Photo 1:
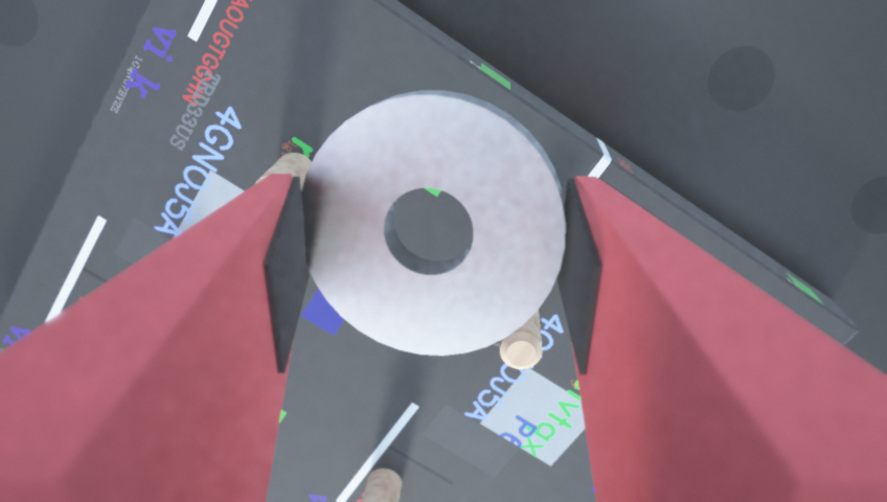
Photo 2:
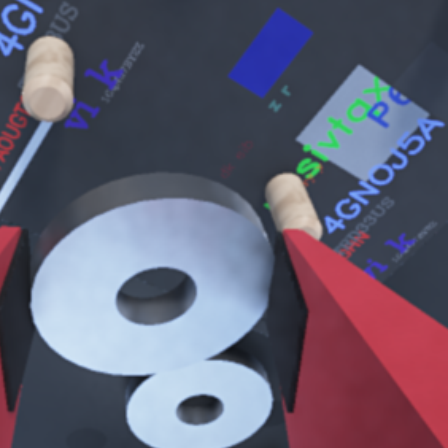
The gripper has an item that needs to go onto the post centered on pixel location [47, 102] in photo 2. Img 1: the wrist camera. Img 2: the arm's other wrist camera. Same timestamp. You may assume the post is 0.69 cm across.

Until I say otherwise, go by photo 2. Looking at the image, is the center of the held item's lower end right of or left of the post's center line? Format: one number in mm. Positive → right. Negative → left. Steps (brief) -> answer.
Leading end at (149, 269), post at (47, 102)
Gap along the axis ≈ 6.4 mm
Pushed straight on, it lands at (146, 244)
Its miss has a component of 92.0 px right
Scale that way ≈ 6.8 px/mm
Offset = 92.0 / 6.8 = 13.5 mm
Answer: 13.5
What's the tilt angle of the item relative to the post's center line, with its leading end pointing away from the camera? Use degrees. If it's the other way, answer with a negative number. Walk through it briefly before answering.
If it were straight, the item would be seen about 40° from end-on
It's seen about 45° from end-on
Its rear end leans 45 - 40 = 5° away from the camera, so its leading end points toward the camera
Answer: -5
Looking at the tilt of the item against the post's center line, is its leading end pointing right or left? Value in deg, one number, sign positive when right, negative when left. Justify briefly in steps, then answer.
Leading end at (149, 269)
10 mm back along its center line: (161, 317)
If it were straight, that would be at (155, 314)
The difference has a component of 6.1 px right
At about 6.96 px/mm, that's 6.1 / 6.96 = 0.9 mm
Its rear end leans asin(0.9 / 10) = 5° that way, so its leading end points left
Answer: -5
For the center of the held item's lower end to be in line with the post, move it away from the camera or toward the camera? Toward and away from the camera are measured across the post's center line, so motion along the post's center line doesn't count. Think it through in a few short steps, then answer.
Photo 2: leading end at (149, 269), post at (47, 102)
Photo 1: leading end at (435, 220), post at (521, 354)
Let g be the gap along the axis, d the offset away from photo 2's camera, and s the offset to the right in photo 2
s ≈ 13.5 mm
In photo 2 it looks 22.9 mm out along the axis: 0.45 g + 0.88 d - 0.14 s = 22.9
In photo 1 it looks -19.2 mm out along the axis: 0.5 g - 0.86 d - 0.08 s = -19.2
Solving: g = 6.5 mm, d = 24.8 mm
Answer: Toward
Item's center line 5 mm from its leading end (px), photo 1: (429, 230)
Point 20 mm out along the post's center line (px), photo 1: (524, 427)
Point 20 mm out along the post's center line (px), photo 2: (42, 183)
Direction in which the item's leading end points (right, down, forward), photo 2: [-0.17, -0.71, 0.68]
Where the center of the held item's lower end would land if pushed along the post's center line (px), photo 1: (439, 205)
